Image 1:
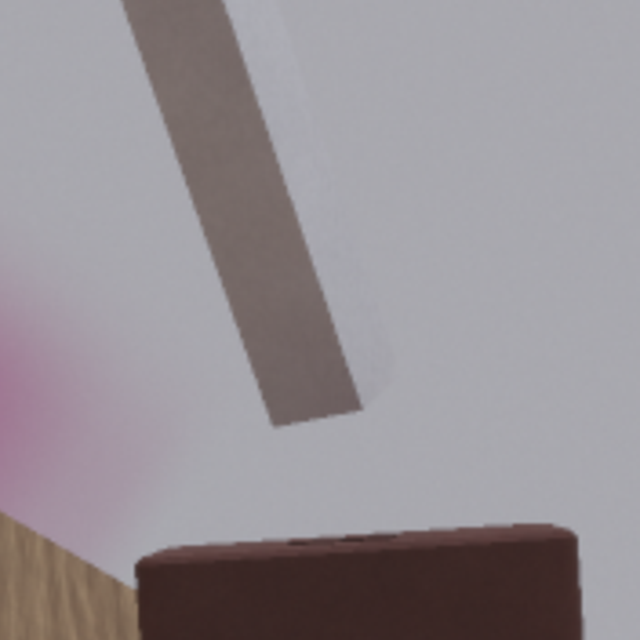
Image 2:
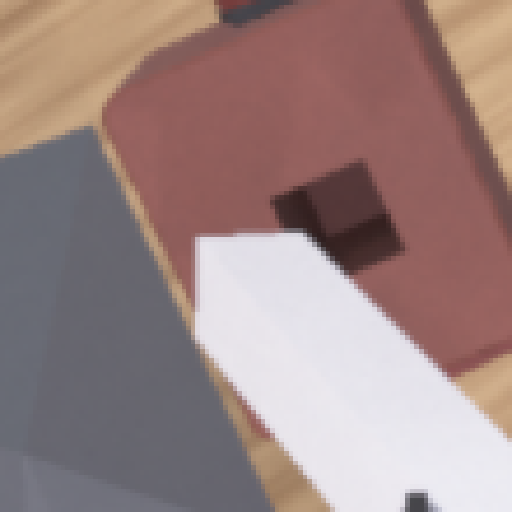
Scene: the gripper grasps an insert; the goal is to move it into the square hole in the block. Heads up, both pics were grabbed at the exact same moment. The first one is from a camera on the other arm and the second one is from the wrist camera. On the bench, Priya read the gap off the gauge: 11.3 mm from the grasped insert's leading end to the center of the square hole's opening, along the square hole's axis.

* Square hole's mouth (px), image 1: (342, 540)
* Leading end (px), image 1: (337, 400)
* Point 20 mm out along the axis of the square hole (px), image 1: (325, 288)
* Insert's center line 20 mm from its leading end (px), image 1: (258, 169)
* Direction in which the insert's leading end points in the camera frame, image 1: [0.29, 0.90, 0.32]
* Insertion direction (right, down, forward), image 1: [0.06, 1.00, 0.03]
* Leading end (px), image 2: (248, 285)
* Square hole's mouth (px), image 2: (337, 225)
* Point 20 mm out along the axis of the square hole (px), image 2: (324, 275)
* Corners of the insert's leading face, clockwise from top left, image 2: (198, 238), (300, 232), (296, 330), (196, 337)
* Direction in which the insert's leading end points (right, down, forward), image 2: [-0.42, -0.33, 0.85]
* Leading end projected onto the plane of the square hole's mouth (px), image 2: (259, 256)
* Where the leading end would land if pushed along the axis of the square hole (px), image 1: (346, 537)
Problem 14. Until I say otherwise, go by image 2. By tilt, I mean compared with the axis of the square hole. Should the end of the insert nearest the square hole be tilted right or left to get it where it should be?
right
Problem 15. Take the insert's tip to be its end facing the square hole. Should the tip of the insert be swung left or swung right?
It should be swung right.
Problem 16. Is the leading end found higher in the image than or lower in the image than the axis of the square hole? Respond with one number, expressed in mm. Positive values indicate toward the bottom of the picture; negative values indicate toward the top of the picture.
2.6
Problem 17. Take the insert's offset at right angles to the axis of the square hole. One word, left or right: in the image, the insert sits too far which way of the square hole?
left
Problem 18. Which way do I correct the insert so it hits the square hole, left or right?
right
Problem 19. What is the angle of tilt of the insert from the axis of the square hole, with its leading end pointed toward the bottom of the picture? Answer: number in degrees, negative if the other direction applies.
-7
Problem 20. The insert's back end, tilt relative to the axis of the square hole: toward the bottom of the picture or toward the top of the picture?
Down
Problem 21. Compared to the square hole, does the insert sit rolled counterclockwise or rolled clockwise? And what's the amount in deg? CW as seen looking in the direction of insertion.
Clockwise, 26°
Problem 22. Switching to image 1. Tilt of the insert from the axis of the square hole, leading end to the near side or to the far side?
Far side
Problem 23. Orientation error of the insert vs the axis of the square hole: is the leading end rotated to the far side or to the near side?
Far side
